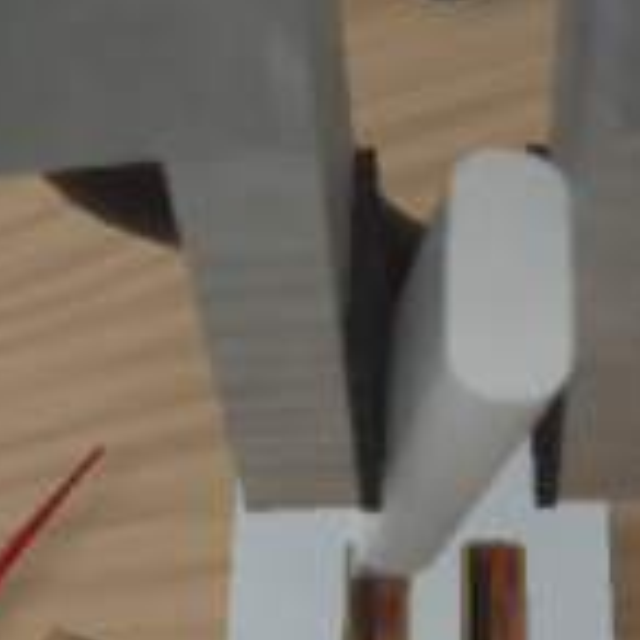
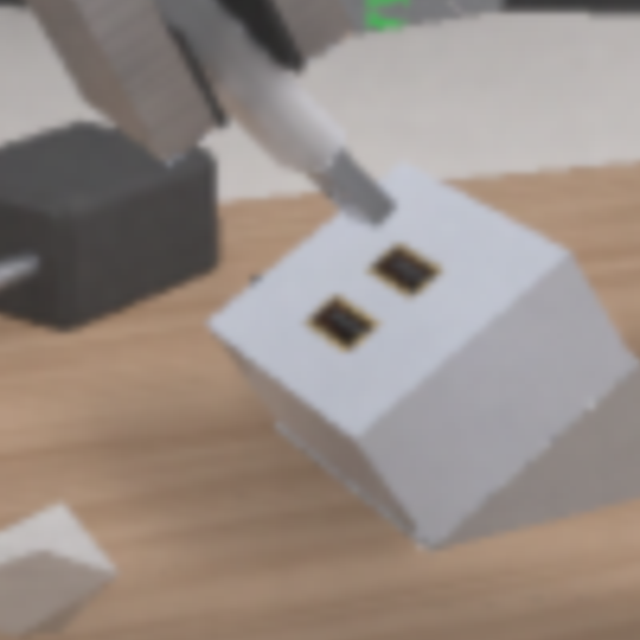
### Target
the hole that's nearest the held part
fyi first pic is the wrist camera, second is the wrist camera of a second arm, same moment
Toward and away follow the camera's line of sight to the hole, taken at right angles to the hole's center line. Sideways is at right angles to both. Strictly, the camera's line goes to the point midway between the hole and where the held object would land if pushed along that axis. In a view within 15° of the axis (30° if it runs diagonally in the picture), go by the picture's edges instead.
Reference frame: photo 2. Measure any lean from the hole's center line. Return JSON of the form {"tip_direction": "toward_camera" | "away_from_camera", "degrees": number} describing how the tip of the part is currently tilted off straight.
{"tip_direction": "toward_camera", "degrees": 10}
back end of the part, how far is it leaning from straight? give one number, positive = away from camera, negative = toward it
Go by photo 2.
+10°
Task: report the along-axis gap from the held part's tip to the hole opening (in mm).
12.2 mm
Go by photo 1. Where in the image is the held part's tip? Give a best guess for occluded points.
[377, 518]
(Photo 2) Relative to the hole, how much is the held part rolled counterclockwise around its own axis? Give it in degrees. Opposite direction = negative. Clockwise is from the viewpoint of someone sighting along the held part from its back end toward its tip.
1
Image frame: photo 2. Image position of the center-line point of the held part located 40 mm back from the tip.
[169, 4]
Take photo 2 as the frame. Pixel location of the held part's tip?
[373, 212]
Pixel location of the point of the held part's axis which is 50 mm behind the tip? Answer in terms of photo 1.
[495, 296]
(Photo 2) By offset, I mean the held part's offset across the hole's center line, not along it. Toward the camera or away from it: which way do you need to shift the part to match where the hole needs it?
Away
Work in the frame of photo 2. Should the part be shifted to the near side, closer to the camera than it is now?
No
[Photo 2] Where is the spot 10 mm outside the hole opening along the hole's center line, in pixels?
[371, 219]
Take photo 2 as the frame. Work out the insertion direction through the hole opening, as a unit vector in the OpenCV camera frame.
[0.40, 0.70, 0.59]
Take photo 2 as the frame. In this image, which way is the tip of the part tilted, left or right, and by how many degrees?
Right, 11 degrees
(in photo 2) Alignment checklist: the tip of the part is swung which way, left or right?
right
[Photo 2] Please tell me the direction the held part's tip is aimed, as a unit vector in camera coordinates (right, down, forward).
[0.61, 0.66, 0.45]
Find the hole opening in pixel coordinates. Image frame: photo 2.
[404, 270]
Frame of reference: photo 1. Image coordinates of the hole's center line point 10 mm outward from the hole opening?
[377, 553]
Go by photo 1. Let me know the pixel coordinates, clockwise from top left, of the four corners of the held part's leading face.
[355, 458], [402, 460], [400, 580], [352, 578]
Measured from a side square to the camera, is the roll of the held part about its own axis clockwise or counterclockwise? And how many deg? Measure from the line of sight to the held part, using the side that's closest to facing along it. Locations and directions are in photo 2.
Can't tell exactly from this view: somewhere between 16 degrees clockwise and 17 degrees counterclockwise. A closer look or another angle would help.
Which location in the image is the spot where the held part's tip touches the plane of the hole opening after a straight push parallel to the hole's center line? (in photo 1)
[377, 576]
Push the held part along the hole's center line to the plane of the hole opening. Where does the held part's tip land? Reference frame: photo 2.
[413, 275]
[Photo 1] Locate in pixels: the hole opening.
[377, 599]
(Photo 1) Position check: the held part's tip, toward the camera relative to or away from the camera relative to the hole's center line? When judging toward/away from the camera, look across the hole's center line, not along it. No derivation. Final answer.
Away
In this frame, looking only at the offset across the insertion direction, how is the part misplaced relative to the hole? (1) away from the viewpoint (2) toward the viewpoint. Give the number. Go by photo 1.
1
